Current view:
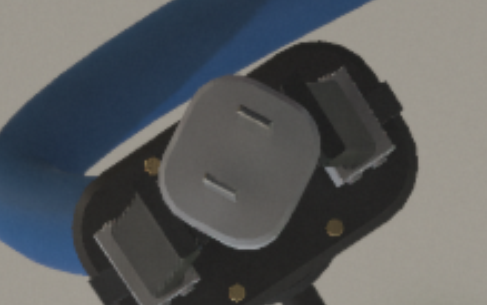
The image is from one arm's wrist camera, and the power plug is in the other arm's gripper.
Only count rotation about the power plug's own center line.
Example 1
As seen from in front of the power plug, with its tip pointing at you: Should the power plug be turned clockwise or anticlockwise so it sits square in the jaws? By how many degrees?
29.3° clockwise
